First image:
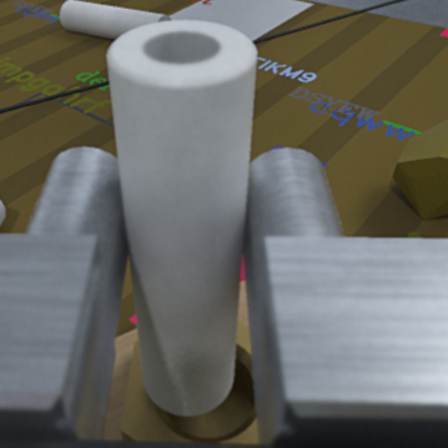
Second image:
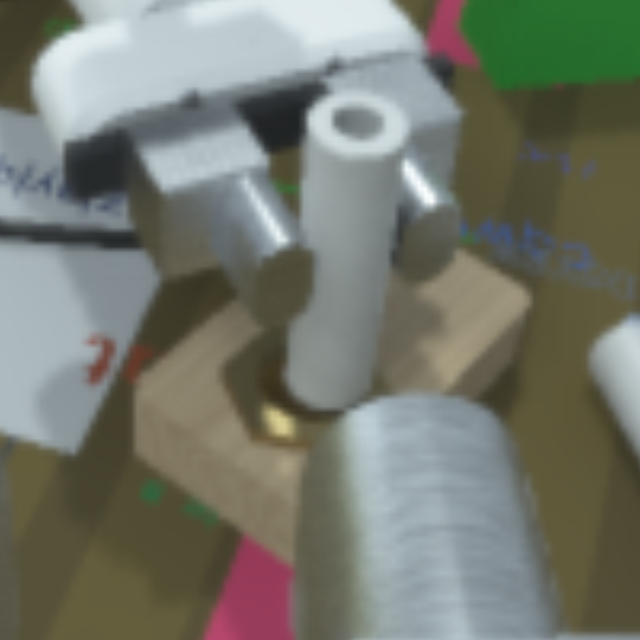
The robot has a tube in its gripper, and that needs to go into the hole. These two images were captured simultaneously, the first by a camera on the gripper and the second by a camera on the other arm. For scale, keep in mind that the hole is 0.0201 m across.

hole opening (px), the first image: (207, 385)
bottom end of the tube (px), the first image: (187, 370)
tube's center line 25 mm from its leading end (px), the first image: (186, 294)
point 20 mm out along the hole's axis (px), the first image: (203, 327)
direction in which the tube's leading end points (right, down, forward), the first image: [0.02, 0.81, 0.58]
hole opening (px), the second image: (307, 380)
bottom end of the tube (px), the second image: (328, 376)
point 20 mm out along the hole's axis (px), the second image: (318, 320)
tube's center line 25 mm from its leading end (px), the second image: (338, 300)
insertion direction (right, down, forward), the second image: [-0.03, 0.65, 0.76]
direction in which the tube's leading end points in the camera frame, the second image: [0.02, 0.64, 0.77]
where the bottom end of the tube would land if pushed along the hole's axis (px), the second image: (327, 382)
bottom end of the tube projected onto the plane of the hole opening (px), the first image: (188, 376)
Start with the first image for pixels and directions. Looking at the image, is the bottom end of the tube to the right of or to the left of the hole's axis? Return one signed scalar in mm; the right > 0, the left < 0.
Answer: -3.9
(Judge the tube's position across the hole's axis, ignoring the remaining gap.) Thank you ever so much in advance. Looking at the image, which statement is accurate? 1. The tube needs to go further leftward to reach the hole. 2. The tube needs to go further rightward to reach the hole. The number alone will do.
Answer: 2
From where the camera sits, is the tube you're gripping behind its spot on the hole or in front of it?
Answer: Behind
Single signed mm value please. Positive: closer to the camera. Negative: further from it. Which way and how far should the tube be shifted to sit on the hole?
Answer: 2.4
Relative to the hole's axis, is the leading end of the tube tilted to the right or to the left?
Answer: left
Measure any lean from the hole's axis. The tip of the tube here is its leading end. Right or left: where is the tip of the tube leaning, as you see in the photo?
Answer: left
